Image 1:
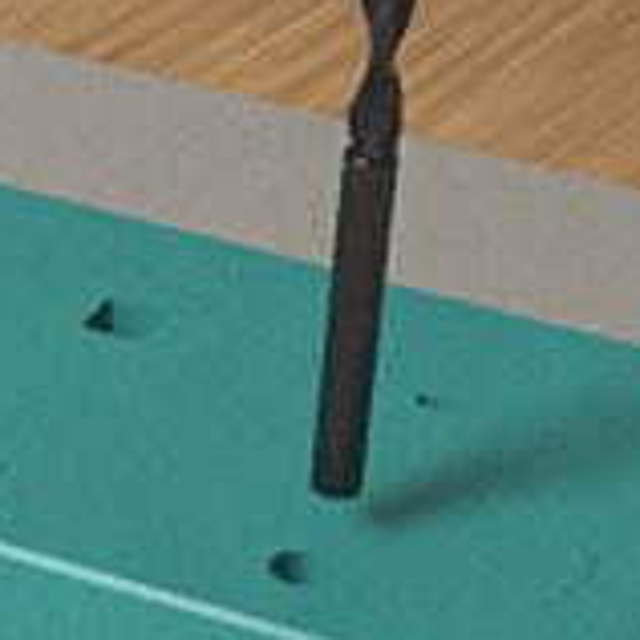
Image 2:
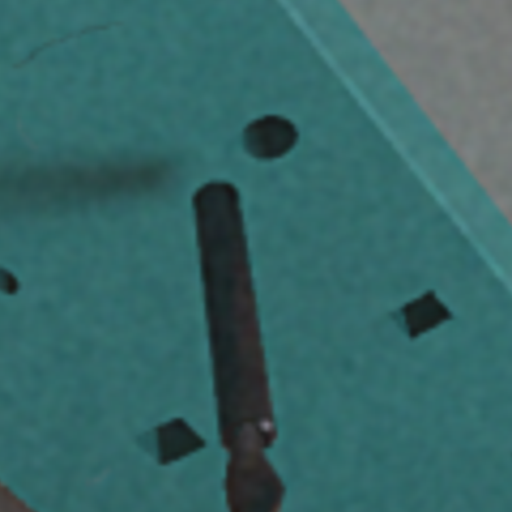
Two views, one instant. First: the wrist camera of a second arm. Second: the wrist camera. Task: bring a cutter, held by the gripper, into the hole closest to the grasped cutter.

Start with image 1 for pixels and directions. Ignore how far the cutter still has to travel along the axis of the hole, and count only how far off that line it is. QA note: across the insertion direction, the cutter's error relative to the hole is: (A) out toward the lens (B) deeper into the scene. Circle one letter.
B

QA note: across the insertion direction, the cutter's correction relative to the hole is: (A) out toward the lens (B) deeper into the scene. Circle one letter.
A

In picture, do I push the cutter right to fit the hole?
No

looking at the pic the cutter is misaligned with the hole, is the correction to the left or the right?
to the left
